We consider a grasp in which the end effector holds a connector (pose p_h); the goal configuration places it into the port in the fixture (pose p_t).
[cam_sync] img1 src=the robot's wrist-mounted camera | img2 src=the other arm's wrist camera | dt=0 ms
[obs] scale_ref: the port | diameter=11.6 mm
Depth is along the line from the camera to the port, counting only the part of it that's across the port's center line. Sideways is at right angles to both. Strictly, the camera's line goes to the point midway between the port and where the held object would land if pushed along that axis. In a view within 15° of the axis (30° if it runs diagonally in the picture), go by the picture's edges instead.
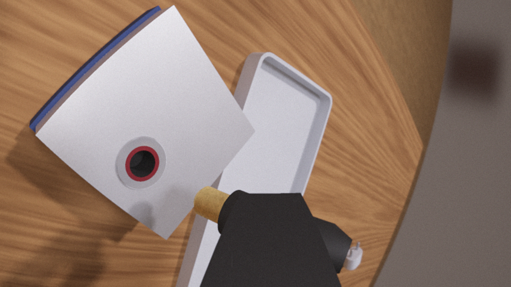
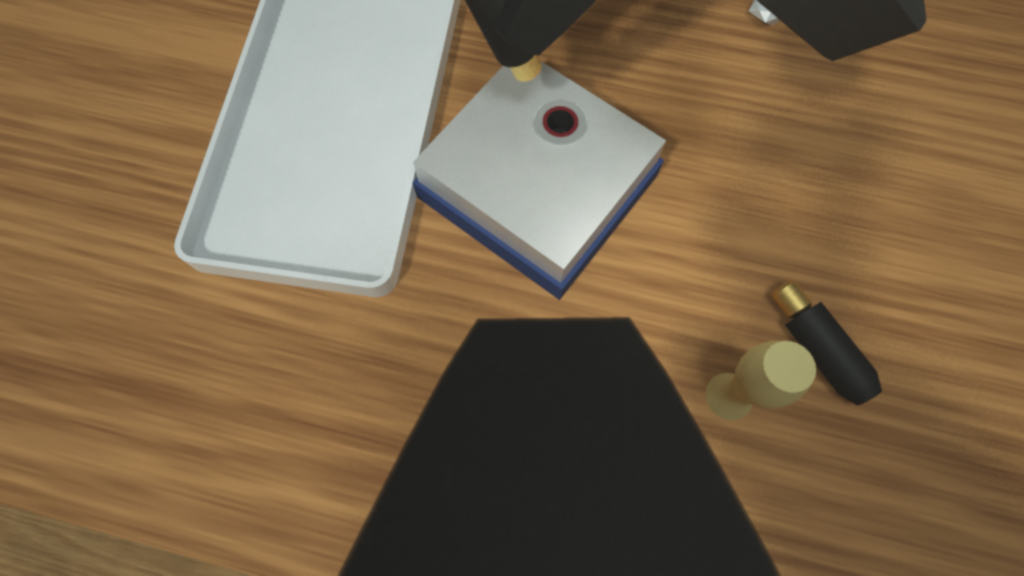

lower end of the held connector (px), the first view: (200, 198)
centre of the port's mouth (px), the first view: (142, 164)
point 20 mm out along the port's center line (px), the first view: (163, 180)
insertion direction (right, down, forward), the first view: [-0.68, -0.22, 0.70]
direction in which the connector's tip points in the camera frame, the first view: [-0.87, -0.25, 0.43]
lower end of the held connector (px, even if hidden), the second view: (528, 71)
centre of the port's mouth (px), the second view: (560, 121)
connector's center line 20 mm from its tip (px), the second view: (511, 36)
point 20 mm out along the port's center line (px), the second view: (563, 91)
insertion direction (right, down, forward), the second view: [0.00, 0.32, 0.95]
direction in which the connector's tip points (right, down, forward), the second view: [0.32, 0.32, 0.89]
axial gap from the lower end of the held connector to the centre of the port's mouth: 24.8 mm
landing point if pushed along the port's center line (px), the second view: (527, 110)
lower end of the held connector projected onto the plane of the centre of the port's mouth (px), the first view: (169, 176)

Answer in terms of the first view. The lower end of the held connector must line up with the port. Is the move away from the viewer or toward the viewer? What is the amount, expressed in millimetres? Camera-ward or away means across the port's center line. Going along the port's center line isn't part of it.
14.6 mm toward

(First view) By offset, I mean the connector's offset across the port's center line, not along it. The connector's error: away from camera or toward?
Away from the camera.

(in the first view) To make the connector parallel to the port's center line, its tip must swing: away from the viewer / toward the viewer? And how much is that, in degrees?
16° away

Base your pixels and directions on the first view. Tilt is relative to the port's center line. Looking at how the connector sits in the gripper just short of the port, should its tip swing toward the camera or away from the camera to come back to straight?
Its tip should swing 16° away from the camera.

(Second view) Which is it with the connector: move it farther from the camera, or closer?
Move it closer to the camera, 4.6 mm.

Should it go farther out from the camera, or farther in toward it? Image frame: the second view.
Farther in toward the camera, 4.6 mm.

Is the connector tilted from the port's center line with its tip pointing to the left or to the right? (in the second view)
right

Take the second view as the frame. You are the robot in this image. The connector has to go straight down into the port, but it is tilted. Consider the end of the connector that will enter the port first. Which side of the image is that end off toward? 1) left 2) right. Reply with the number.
2
